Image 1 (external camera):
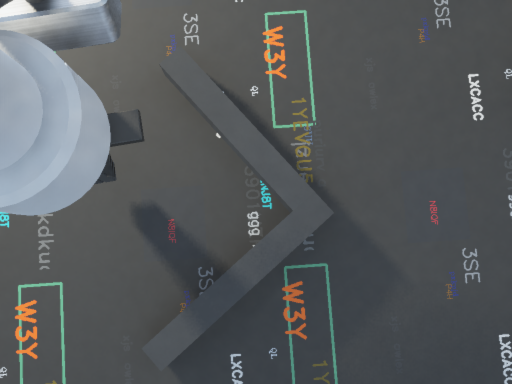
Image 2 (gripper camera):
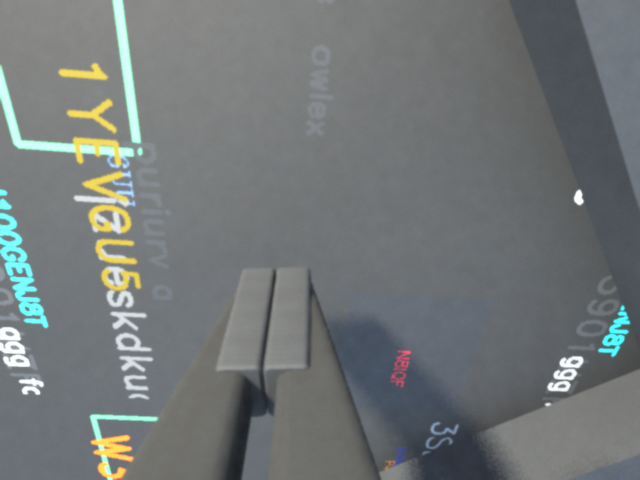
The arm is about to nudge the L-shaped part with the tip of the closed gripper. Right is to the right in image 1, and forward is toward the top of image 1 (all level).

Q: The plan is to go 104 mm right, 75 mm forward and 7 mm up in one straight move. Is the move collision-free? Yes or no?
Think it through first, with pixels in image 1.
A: Path of the gripper's tip: (103, 173) to (260, 59)
Height above the table: 16 mm to 22 mm
After 66 mm, a finger hits the L-shaped part at (194, 102).
Answer: No
